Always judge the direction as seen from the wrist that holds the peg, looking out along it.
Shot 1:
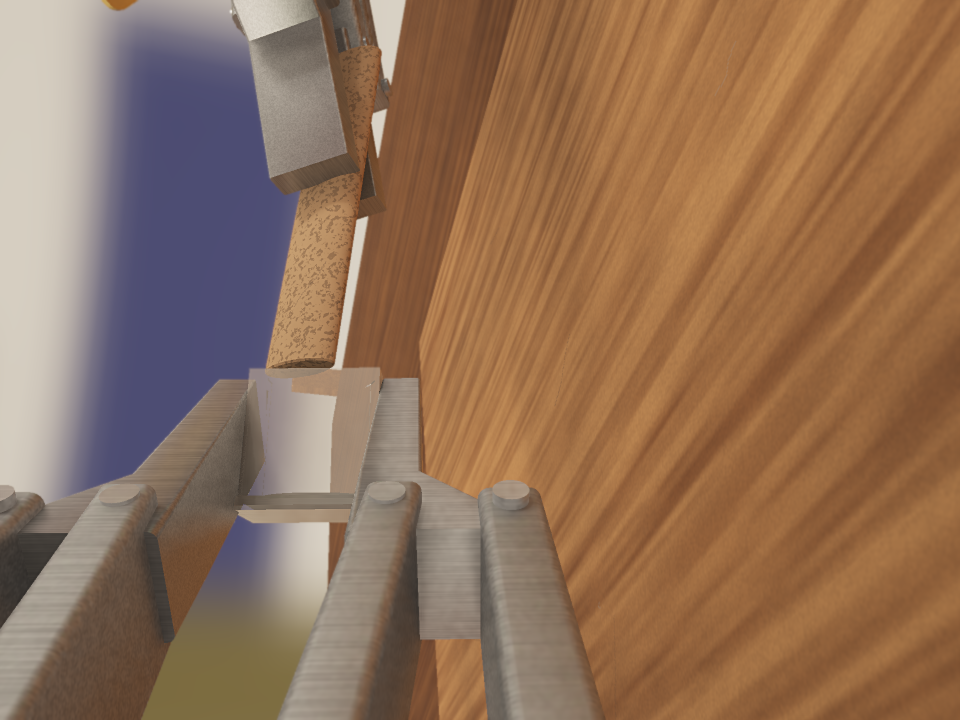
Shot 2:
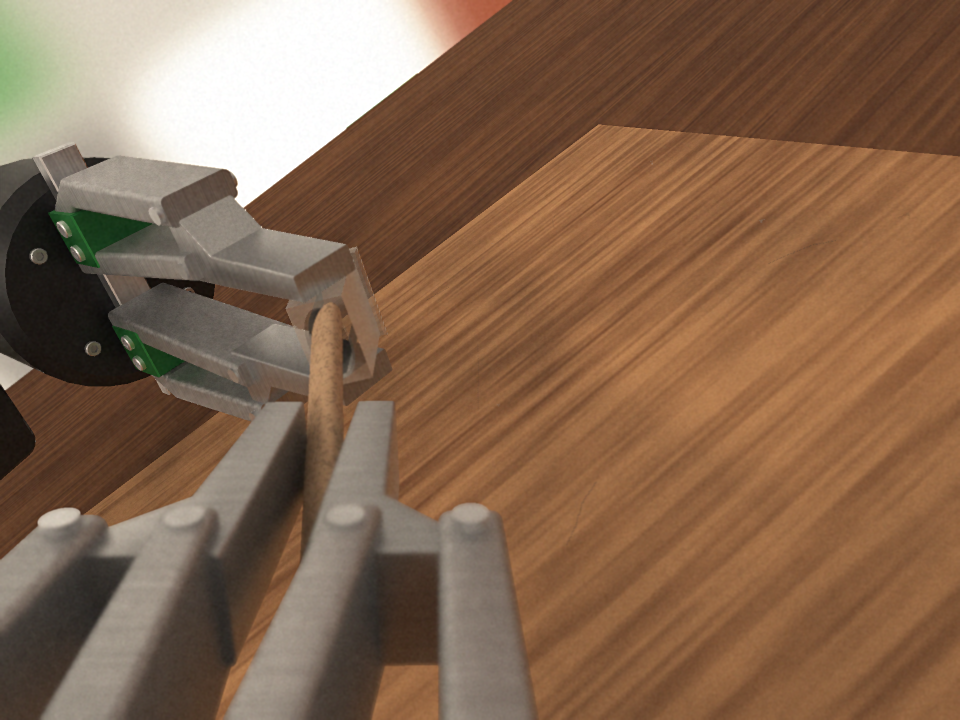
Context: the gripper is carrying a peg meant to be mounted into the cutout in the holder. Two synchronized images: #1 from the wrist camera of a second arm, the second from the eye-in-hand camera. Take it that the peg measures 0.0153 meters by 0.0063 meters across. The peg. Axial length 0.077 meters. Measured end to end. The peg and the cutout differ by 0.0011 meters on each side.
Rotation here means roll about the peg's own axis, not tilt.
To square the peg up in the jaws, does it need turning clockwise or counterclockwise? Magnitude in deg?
counterclockwise, 15.5°
